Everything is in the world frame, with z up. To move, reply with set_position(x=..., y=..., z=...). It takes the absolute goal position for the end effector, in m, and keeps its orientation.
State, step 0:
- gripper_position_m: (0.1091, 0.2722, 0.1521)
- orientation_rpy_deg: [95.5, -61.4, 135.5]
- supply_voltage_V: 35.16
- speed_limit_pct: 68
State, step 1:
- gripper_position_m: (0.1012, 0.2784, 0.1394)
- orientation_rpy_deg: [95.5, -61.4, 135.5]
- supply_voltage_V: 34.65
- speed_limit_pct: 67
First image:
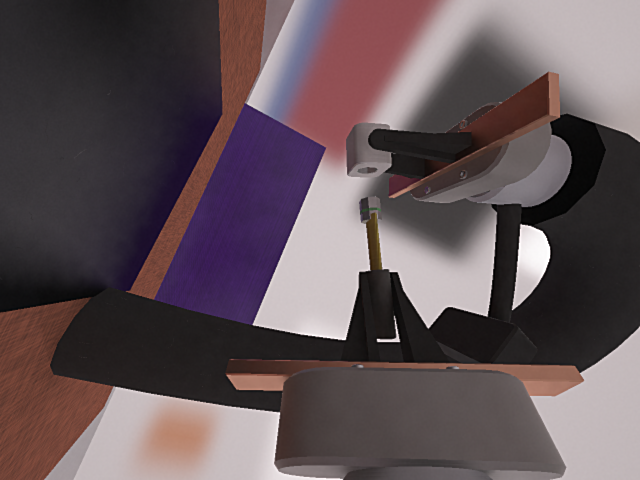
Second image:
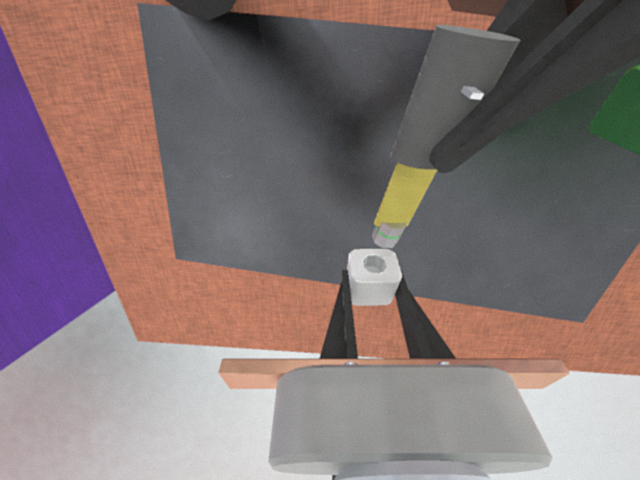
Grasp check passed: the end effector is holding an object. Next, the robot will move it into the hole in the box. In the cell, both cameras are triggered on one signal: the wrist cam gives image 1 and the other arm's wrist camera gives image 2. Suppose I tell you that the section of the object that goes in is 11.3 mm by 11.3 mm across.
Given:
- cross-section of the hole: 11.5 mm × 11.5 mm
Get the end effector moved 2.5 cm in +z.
set_position(x=0.1012, y=0.2784, z=0.1644)
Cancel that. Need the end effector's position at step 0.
(0.1091, 0.2722, 0.1521)
